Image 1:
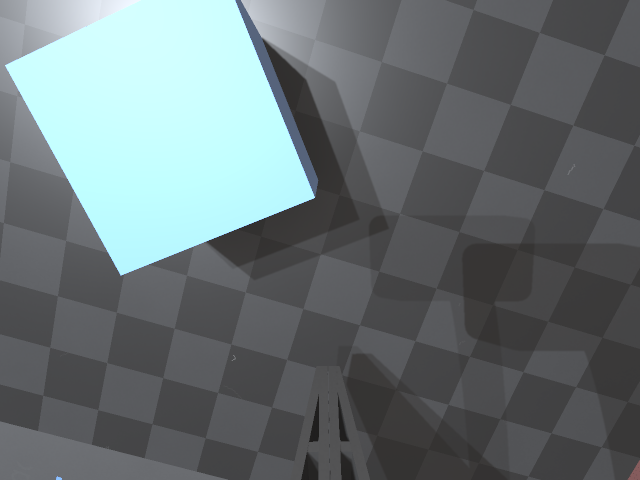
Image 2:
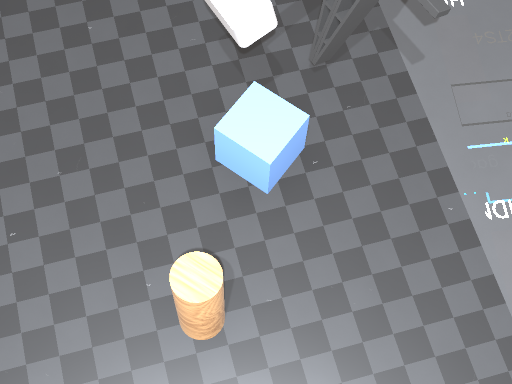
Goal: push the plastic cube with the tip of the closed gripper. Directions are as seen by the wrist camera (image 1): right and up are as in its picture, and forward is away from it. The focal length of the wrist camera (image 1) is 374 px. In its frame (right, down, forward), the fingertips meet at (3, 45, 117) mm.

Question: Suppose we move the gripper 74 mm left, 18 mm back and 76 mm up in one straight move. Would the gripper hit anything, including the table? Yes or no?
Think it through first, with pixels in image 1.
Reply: Path of the gripper's tip: (328, 382) to (51, 121)
Height above the table: 24 mm to 24 mm
After 54 mm, a finger hits the plastic cube at (183, 240).
Answer: Yes
